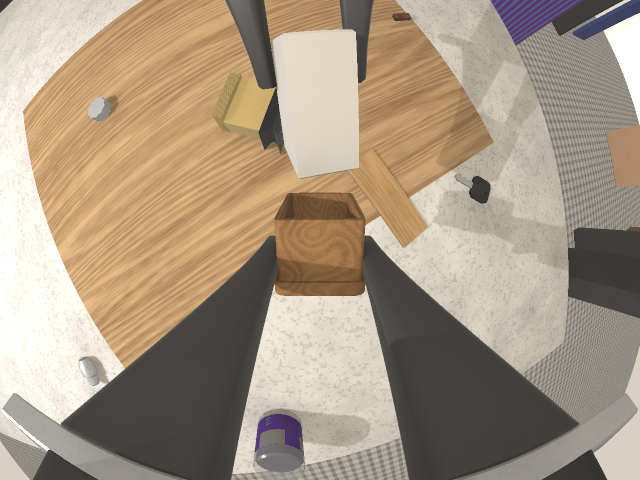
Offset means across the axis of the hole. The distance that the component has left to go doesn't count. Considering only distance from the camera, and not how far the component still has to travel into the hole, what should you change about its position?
Move it closer to the camera

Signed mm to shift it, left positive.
-1 mm

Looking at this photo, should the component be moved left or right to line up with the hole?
It should be moved right.

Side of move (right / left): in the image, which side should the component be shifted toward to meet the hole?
Right

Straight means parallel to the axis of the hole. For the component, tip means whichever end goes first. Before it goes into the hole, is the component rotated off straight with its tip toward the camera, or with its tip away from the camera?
It's rotated with its tip away from the camera.

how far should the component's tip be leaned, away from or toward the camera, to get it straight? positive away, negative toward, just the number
-18.8°

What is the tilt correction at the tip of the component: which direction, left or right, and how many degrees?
Left, 4.2°

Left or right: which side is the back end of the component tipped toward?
Left

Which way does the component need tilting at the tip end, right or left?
Left

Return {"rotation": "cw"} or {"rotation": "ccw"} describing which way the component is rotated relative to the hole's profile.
{"rotation": "ccw"}

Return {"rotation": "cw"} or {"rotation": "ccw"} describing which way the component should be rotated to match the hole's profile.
{"rotation": "cw"}

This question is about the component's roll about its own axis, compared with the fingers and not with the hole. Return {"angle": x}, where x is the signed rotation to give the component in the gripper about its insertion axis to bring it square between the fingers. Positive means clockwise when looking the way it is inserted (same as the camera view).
{"angle": 28.8}
